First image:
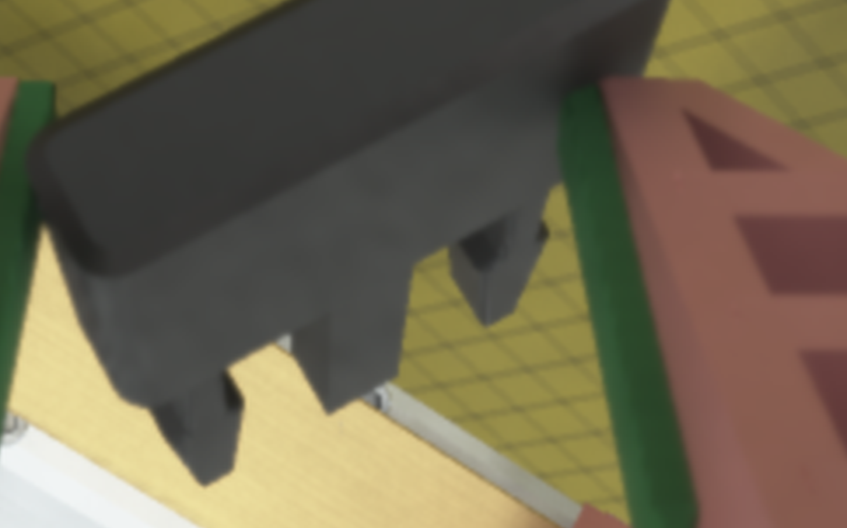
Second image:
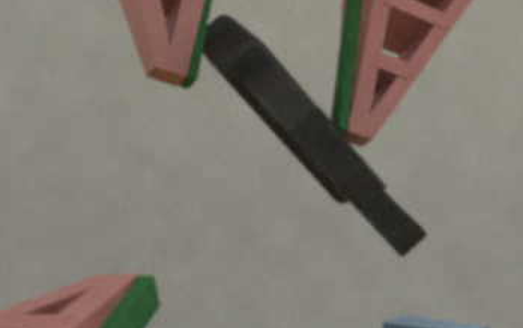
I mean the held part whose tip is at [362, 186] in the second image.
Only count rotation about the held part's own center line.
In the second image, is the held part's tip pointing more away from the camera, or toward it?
Toward
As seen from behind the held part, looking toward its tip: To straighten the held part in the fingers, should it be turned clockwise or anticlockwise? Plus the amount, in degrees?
30° clockwise
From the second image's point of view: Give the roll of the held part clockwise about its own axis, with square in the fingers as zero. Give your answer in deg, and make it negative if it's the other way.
30
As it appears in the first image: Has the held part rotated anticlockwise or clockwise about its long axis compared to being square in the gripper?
Anticlockwise
